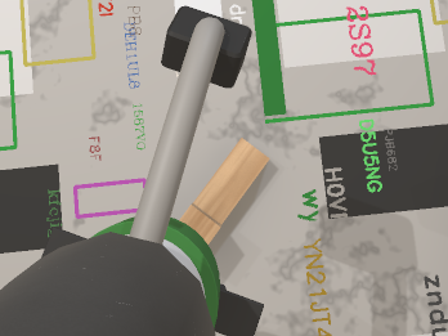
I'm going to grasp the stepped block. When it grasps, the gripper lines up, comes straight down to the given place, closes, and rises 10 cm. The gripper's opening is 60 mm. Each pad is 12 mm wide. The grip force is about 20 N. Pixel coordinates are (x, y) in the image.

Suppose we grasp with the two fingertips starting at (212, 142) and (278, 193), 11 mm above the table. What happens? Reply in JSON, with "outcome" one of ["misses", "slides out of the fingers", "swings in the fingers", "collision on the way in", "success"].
{"outcome": "success"}
